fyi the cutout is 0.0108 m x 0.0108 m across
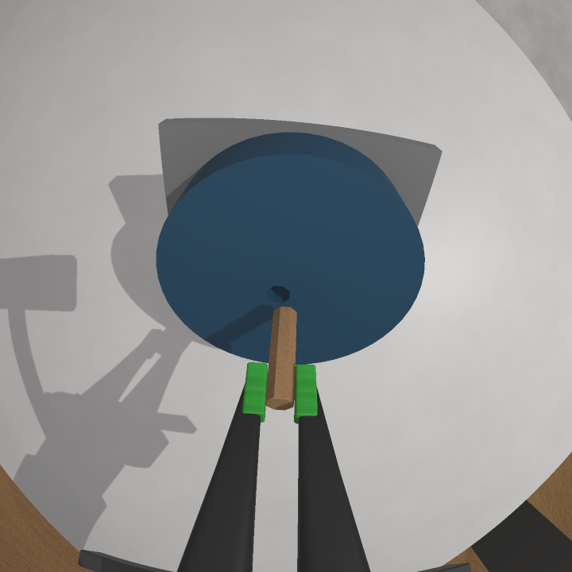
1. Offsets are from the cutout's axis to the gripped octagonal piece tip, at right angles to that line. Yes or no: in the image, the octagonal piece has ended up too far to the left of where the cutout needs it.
No

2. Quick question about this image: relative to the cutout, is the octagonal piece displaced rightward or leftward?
It's displaced rightward.

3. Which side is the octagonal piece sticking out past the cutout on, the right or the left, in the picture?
right

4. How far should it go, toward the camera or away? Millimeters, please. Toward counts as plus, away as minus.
+3.6 mm
